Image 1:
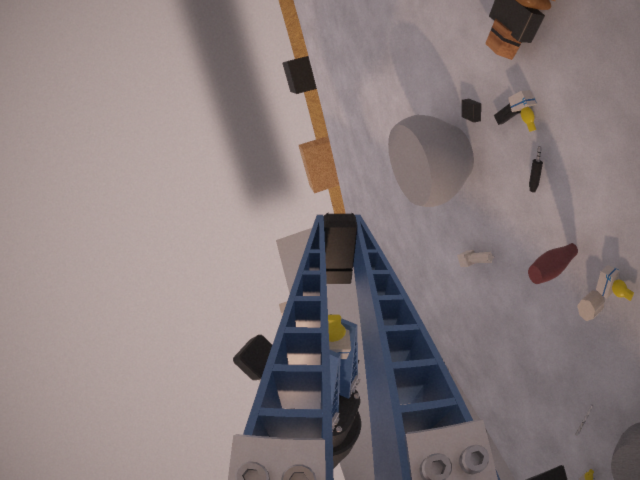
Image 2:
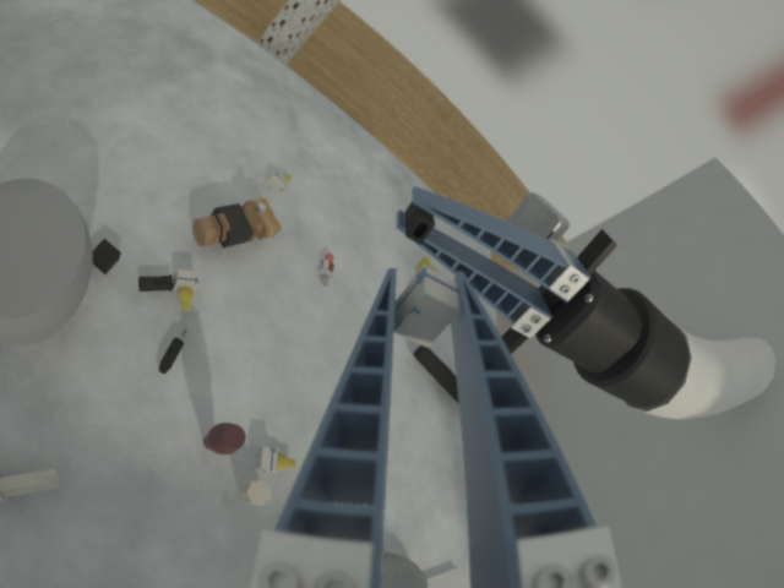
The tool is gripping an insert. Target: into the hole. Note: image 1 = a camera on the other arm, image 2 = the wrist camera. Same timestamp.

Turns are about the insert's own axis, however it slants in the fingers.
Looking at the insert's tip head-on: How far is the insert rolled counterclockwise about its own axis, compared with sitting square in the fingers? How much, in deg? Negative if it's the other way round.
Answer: 29
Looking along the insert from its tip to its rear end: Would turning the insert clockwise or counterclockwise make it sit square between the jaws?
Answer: Clockwise
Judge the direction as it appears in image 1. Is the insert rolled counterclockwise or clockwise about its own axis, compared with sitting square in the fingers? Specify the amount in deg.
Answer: Counterclockwise, 29 degrees
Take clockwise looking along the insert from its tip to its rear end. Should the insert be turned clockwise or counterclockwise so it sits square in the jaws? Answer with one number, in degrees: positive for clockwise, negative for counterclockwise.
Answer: 29
